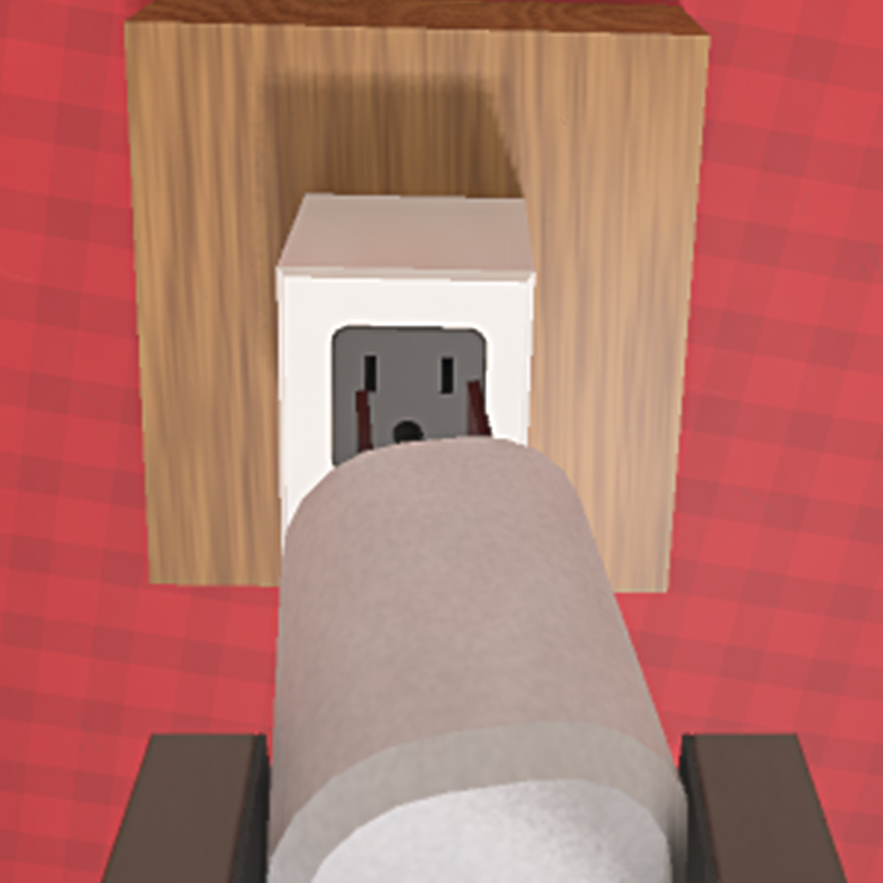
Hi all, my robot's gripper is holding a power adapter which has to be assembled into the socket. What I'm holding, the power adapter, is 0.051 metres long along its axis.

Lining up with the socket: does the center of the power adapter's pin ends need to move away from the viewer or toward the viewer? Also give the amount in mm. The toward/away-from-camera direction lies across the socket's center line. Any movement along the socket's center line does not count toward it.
25 mm away
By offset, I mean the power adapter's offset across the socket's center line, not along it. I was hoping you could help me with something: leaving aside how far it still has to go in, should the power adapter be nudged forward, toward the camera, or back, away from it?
back
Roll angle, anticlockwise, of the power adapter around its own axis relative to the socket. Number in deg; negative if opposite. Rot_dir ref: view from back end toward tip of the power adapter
2
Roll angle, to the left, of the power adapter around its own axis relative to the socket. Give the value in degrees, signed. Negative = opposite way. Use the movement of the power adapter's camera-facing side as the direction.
2
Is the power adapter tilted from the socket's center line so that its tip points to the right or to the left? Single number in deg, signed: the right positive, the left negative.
-8
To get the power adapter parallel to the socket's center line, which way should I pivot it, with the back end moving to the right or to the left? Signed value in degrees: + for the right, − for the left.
-8
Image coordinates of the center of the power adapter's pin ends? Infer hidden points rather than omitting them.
(418, 446)
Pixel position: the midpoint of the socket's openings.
(408, 402)
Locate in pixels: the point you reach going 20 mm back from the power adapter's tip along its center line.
(437, 579)
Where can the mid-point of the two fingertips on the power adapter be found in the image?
(474, 808)
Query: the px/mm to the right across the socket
6.0
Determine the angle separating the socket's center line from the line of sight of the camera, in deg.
34
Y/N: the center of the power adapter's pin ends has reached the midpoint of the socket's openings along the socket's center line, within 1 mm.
No
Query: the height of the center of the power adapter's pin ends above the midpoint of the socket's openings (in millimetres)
46
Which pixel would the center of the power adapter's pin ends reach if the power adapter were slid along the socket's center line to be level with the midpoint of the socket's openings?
(431, 262)
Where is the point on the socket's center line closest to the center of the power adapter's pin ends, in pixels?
(386, 630)
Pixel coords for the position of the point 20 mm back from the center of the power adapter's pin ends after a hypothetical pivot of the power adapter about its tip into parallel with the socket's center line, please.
(408, 579)
